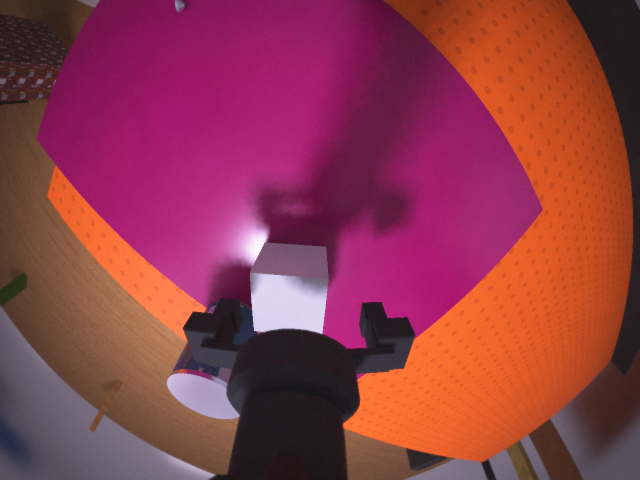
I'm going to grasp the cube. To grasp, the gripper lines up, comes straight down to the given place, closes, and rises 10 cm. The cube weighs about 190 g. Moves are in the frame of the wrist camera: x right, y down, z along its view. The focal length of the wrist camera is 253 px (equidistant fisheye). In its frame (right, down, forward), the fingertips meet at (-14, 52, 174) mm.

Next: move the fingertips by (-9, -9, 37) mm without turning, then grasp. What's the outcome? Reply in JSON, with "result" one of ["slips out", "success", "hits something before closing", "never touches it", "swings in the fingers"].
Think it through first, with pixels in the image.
Open fingertips: (244, 288) and (343, 291)
Their height above the table: 43 mm
Way in: clear.
The fingers overlap it by 17 mm from their tips.
Width at the pads: 60 mm
Once gripped, the pads press on it head-on.
Weight: about 190 g
Center of mass: (291, 287), 6 mm horizontally from the middle of where it's gripped
The pads can hold that.
Answer: {"result": "success"}
